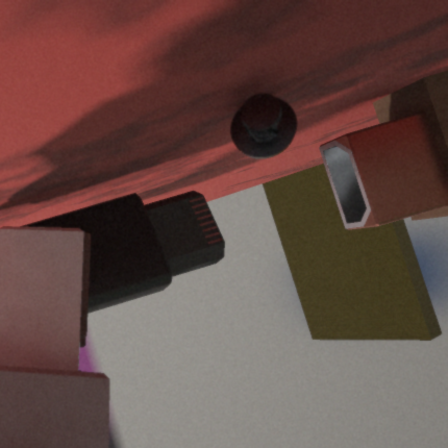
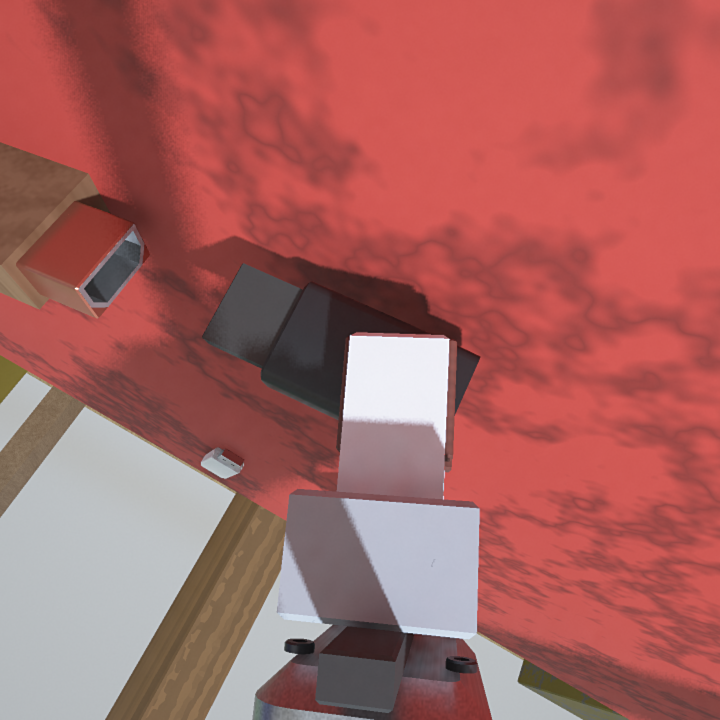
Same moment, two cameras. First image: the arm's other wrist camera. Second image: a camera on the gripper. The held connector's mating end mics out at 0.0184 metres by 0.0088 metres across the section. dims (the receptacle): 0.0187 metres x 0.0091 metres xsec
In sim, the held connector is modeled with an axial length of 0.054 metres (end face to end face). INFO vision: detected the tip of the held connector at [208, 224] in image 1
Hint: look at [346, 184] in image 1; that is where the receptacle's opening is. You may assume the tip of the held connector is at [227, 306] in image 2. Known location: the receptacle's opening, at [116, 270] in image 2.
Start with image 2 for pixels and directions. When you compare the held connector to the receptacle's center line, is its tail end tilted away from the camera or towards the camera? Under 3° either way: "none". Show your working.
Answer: If it were straight, the held connector would be seen about 63° from end-on
It's seen about 68° from end-on
Its tail end leans 68 - 63 = 5° away from the camera, so its leading end points towards the camera
So: away
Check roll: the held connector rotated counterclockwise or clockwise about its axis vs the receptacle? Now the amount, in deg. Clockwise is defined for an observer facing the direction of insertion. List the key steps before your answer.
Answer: Across its leading end, its midline runs from [207, 342] to [246, 270]
Matched to the receptacle, that would run from [204, 338] to [248, 275]
So it's rolled about 15° counterclockwise
So: 15° counterclockwise
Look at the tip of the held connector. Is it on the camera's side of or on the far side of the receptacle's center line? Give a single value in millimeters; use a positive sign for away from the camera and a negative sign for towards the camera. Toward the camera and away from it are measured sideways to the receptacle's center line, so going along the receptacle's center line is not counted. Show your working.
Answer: Image 2: leading end at [227, 306], receptacle at [116, 270]
Image 1: leading end at [208, 224], receptacle at [346, 184]
Let g be the gap along the axis, d the offset away from image 2's camera, and s the offset downward in image 2
s ≈ -1.8 mm
In image 2 it looks 23.3 mm out along the axis: 0.8 g + 0.6 d = 23.3
In image 1 it looks 29.4 mm out along the axis: 0.86 g - 0.46 d - 0.22 s = 29.4
Solving: g = 31.8 mm, d = -3.6 mm
So: -3.6
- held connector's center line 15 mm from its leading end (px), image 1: [150, 241]
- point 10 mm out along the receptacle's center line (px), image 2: [151, 284]
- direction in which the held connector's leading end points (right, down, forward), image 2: [-0.90, -0.41, 0.14]
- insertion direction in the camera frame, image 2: [-0.91, -0.36, 0.23]
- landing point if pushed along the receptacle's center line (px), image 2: [110, 260]
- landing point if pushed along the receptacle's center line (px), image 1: [336, 186]
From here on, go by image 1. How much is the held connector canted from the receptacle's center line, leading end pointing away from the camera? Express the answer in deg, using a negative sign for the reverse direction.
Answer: 6
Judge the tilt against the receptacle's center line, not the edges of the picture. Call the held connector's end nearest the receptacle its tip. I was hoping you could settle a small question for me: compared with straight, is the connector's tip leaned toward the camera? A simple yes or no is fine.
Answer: No
